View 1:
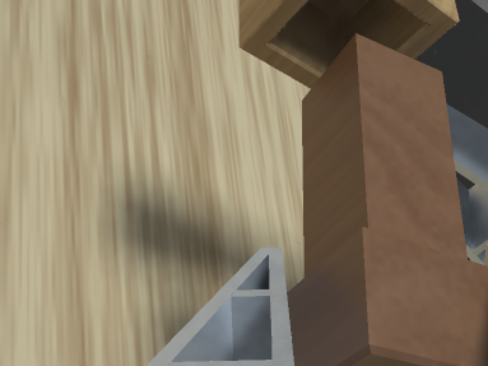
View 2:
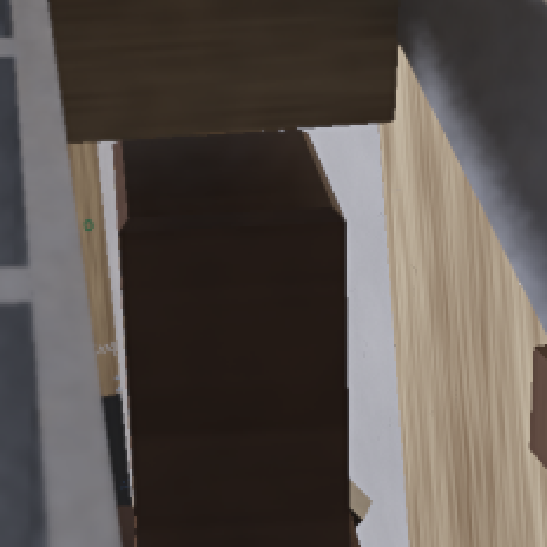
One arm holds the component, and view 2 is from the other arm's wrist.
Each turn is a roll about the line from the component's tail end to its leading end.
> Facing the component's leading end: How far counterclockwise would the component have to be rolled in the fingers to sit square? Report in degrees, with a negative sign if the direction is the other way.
-28

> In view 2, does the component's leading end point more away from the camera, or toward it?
toward

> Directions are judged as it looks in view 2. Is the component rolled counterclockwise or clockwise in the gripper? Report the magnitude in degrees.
counterclockwise, 28°
